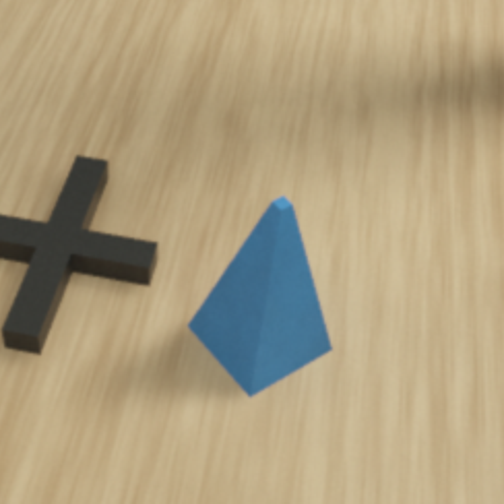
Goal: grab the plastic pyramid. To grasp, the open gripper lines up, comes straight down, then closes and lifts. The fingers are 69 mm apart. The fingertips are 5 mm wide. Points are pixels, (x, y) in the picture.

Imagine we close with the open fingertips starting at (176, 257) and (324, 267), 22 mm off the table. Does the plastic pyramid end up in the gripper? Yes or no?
No
